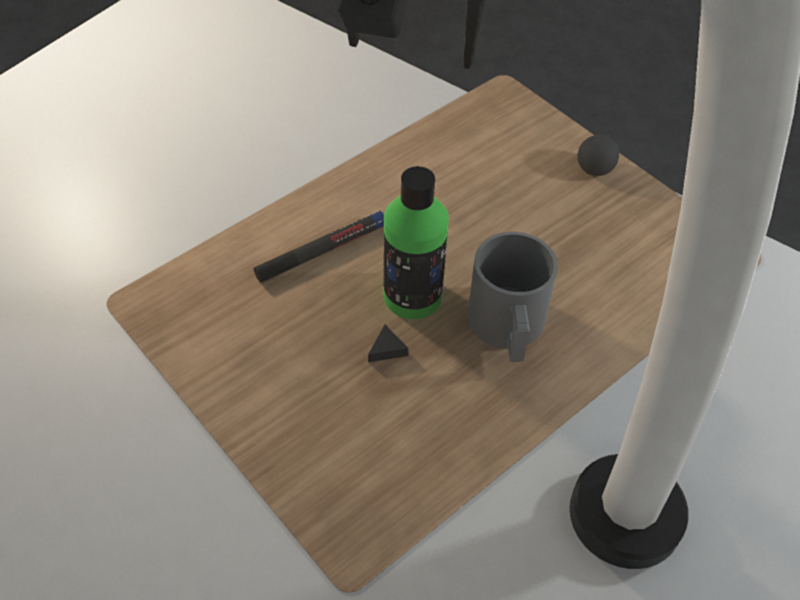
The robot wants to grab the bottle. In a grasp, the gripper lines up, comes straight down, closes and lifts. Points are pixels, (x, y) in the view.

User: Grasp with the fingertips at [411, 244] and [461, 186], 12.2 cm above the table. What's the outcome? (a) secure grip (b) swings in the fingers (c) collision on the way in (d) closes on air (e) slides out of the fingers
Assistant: e
